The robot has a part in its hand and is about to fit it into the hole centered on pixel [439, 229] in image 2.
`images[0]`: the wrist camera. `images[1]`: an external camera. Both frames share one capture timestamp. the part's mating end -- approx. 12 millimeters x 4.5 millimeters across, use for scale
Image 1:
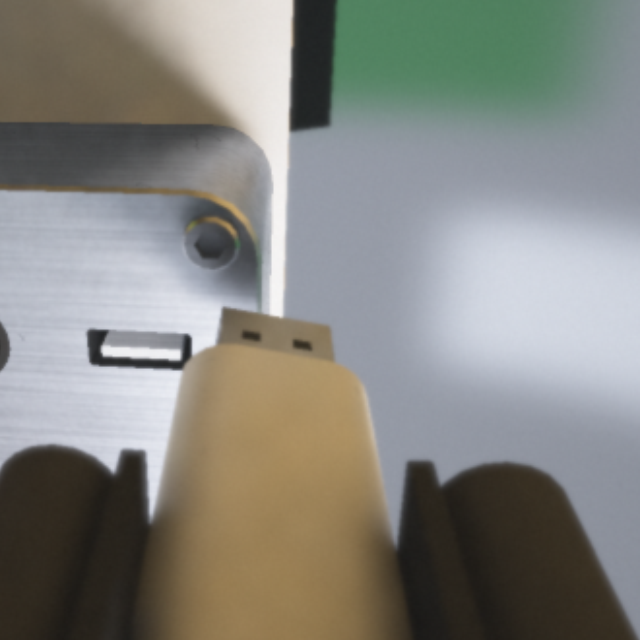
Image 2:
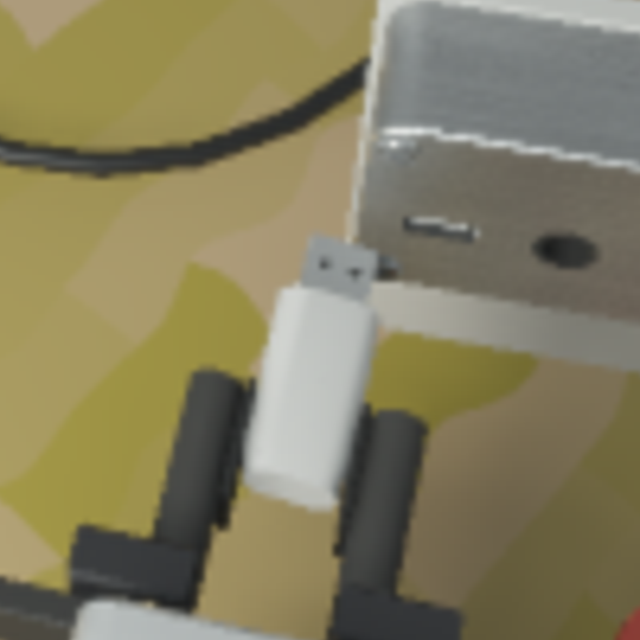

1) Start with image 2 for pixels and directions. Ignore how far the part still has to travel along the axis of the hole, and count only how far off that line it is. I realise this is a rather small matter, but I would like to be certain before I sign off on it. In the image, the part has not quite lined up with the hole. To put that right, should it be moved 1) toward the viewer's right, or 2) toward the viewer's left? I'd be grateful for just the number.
1

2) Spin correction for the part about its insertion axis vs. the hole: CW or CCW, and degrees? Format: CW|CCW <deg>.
CCW 10

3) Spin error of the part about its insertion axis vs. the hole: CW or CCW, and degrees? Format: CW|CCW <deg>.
CW 10

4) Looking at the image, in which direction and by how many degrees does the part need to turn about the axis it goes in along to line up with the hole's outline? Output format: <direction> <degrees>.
counterclockwise 10

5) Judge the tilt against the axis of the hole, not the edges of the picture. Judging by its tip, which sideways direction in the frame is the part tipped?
Right

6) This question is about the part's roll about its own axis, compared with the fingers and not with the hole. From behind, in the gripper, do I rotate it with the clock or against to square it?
against

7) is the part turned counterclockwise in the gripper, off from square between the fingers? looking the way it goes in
no

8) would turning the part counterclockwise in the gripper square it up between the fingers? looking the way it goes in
yes

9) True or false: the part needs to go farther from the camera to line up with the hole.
False

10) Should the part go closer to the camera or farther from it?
Closer
